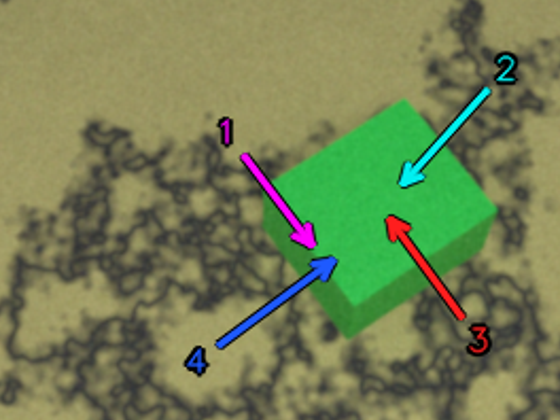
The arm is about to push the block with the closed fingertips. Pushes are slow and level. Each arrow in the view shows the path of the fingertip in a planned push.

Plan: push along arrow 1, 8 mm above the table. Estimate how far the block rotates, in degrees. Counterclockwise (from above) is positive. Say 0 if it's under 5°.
28
